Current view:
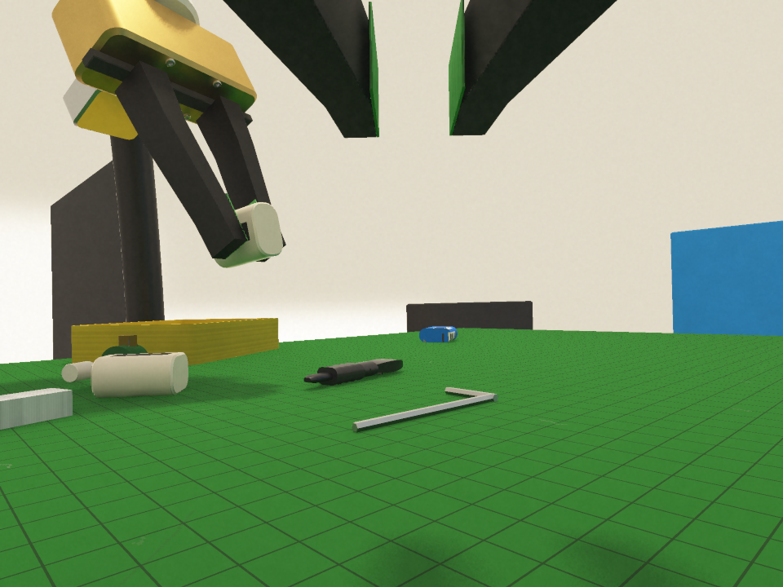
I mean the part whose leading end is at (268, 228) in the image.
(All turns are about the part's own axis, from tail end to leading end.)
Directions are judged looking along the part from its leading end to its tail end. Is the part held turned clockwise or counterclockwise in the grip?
counterclockwise

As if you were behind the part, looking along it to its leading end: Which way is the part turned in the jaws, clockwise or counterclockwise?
clockwise

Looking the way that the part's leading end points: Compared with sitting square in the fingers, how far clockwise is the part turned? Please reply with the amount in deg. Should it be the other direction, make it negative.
5.0
